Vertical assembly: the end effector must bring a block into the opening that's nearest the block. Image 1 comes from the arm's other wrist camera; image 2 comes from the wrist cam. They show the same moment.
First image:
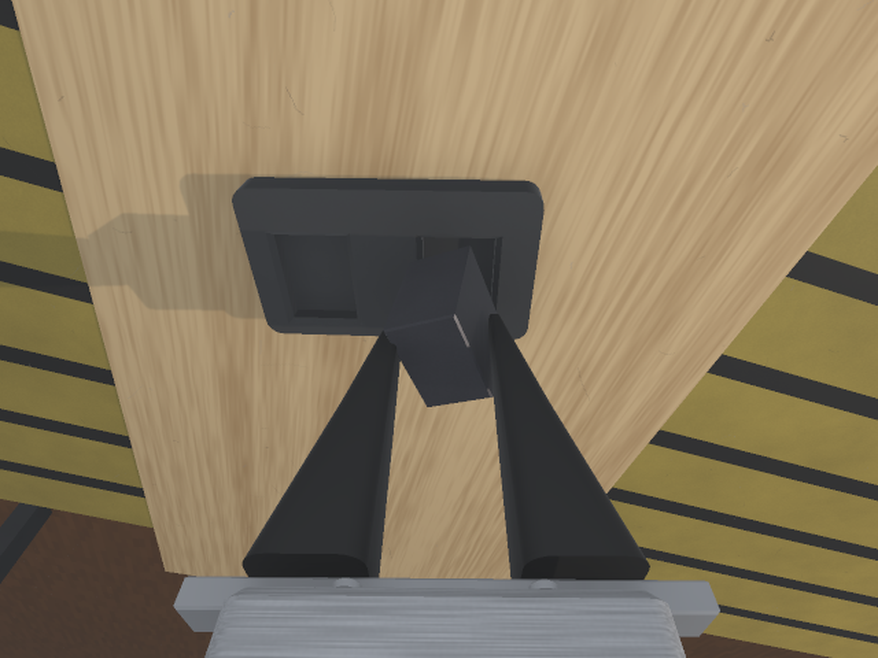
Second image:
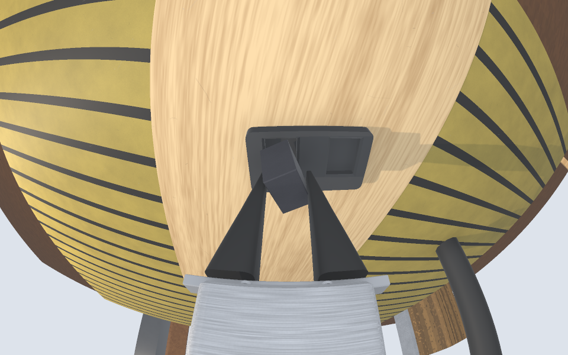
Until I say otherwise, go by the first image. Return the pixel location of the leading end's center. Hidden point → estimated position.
x=456, y=292
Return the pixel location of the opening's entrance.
x=457, y=285
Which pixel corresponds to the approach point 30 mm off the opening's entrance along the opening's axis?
x=455, y=336
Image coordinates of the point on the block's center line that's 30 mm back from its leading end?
x=444, y=345
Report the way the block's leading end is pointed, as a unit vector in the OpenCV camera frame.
[0.16, -0.62, 0.77]
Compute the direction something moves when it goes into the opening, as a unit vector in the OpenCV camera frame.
[0.05, -0.63, 0.78]
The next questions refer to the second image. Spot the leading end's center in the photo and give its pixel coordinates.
x=281, y=160
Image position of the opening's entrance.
x=281, y=159
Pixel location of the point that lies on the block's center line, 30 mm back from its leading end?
x=287, y=184
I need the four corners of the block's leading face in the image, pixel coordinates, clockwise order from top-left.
x=261, y=150, x=286, y=139, x=300, y=170, x=277, y=179
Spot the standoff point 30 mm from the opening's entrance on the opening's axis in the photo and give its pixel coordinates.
x=282, y=182
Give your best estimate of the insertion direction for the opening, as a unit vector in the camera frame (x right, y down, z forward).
[-0.03, -0.62, 0.78]
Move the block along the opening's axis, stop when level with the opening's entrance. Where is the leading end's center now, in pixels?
x=281, y=158
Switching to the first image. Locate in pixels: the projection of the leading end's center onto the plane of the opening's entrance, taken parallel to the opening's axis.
x=456, y=286
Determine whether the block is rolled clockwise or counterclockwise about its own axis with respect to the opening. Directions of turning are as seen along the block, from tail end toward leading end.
counterclockwise
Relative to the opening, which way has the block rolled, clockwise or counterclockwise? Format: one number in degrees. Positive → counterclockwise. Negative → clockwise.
21.6
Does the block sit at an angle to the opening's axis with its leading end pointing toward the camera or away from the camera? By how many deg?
toward, 0.3°
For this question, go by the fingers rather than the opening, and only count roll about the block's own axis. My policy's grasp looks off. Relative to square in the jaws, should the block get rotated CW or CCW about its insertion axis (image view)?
CW
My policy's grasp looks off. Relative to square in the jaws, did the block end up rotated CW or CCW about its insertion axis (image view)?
CCW
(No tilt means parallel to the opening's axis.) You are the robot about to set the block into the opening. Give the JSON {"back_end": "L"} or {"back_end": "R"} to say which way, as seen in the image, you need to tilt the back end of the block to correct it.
{"back_end": "R"}
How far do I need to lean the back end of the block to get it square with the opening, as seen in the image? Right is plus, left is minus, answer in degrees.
6.1°
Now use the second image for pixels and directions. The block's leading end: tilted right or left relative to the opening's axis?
left
